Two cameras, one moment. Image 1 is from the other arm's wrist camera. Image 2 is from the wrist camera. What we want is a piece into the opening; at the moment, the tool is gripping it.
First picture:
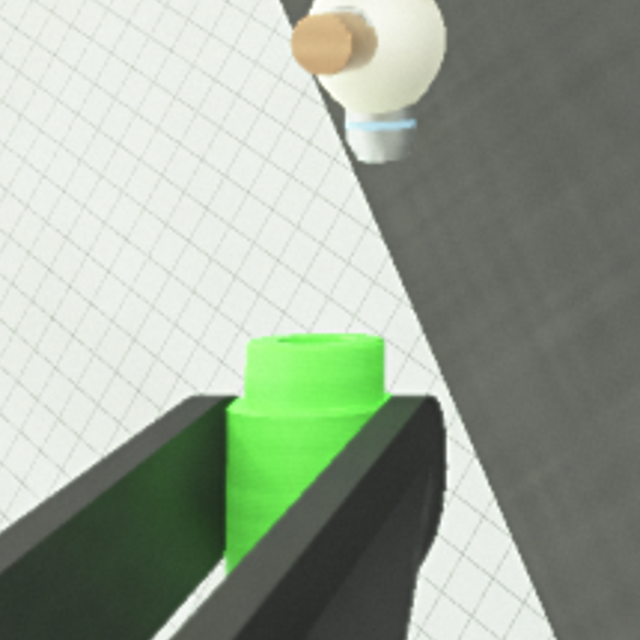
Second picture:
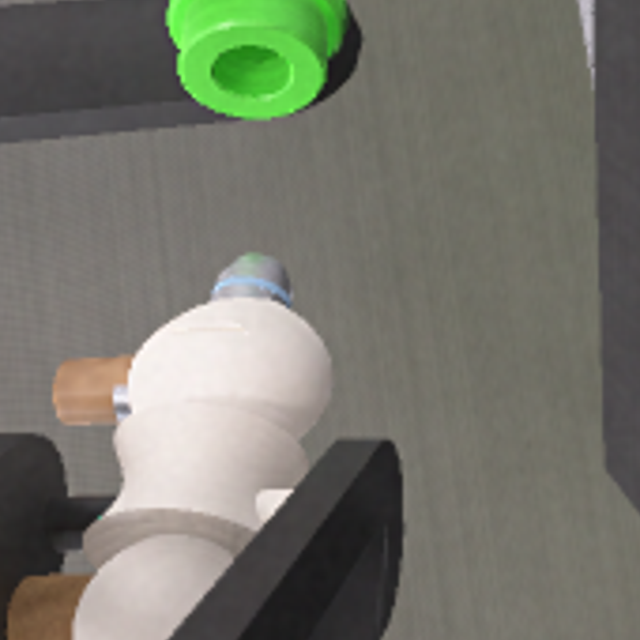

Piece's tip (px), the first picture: [382, 158]
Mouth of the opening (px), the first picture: [316, 339]
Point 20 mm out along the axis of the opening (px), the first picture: [319, 142]
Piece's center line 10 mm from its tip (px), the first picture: [378, 59]
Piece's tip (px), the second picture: [260, 269]
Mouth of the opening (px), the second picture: [252, 73]
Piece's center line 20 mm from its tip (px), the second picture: [209, 462]
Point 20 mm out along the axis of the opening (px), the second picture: [238, 238]
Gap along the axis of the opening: 18.4 mm
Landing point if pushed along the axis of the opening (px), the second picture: [271, 120]
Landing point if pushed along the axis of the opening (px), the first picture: [379, 340]
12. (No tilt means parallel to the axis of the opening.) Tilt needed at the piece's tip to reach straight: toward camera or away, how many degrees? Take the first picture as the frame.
Toward, 7.9°
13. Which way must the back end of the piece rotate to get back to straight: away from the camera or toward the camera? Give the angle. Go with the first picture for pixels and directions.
Away from the camera, 7.9°
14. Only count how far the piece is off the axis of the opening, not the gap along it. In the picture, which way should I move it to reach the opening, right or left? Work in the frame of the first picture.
left
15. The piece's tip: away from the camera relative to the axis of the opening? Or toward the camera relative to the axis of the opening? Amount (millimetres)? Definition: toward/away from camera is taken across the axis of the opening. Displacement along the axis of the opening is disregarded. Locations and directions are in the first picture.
2.7 mm toward
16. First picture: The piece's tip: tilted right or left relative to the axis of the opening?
Right
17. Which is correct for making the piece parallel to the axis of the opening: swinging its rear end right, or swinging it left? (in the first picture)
Right
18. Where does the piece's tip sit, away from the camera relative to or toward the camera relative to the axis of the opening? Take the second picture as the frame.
Away
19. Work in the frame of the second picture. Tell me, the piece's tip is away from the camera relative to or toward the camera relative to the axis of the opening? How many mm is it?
6.4 mm away
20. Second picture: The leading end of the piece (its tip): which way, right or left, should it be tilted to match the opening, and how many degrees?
Left, 8.3°
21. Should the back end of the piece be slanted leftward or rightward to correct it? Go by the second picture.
It should be slanted rightward.
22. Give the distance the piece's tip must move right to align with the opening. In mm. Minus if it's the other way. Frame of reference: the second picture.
-2.0
